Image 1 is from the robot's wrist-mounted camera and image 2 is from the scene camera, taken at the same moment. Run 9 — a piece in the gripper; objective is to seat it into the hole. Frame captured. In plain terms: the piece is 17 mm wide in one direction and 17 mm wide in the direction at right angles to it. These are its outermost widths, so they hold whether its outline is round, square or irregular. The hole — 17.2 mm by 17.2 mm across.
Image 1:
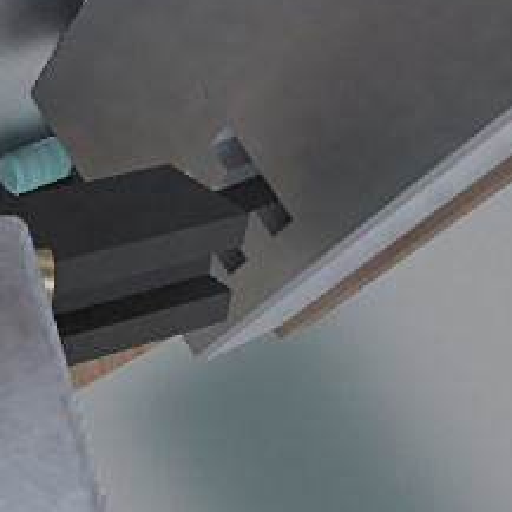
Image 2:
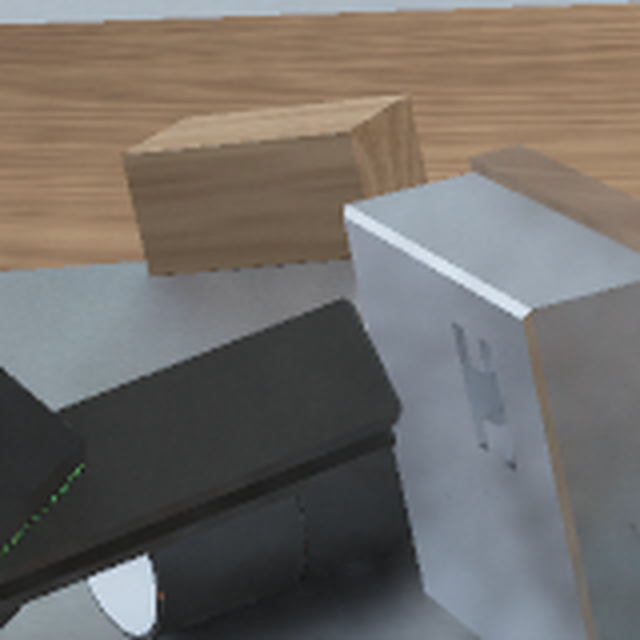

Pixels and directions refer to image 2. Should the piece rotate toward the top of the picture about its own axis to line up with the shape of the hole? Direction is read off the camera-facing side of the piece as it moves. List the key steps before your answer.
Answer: Across its leading end, its midline runs from [350, 324] to [398, 425]
Matched to the hole, that would run from [356, 321] to [392, 428]
So it's rolled about 33° toward the top of the picture
Final answer: no

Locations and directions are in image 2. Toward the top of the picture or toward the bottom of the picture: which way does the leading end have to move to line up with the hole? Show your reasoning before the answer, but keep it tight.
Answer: Leading end at [374, 375], hole at [483, 395]
Gap along the axis ≈ 12.6 mm
Pushed straight in, it lands at [465, 350]
Its miss has a component of 48.2 px toward the top of the picture
Scale that way ≈ 7.68 px/mm
Offset = 48.2 / 7.68 = 6.3 mm
Final answer: down

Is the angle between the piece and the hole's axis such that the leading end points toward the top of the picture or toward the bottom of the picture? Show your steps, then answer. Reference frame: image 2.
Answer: Leading end at [374, 375]
30 mm back along its center line: [162, 459]
If it were straight, that would be at [154, 434]
The difference has a component of 26.6 px toward the bottom of the picture
At about 7.82 px/mm, that's 26.6 / 7.82 = 3.4 mm
Its tail end leans asin(3.4 / 30) = 7° that way, so its leading end points toward the top of the picture
Final answer: up

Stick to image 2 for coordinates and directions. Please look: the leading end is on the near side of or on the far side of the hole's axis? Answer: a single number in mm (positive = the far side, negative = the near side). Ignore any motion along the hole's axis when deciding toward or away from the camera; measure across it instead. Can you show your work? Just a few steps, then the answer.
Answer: Image 2: leading end at [374, 375], hole at [483, 395]
Image 1: leading end at [202, 239], hole at [228, 202]
Let g be the gap along the axis, d the offset away from image 2's camera, and s the offset downward in image 2
s ≈ -6.3 mm
In image 2 it looks 13.0 mm out along the axis: 0.97 g + 0.24 d = 13.0
In image 1 it looks 5.1 mm out along the axis: 0.74 g - 0.58 d + 0.36 s = 5.1
Solving: g = 12.6 mm, d = 3.3 mm
Final answer: 3.3

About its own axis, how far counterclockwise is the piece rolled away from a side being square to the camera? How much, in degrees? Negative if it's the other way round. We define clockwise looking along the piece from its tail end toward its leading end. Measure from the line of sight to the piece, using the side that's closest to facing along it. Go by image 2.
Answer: 18
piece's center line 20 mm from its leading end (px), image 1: [85, 270]
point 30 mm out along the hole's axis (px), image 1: [74, 263]
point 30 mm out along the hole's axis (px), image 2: [265, 455]
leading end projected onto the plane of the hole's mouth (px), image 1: [265, 214]
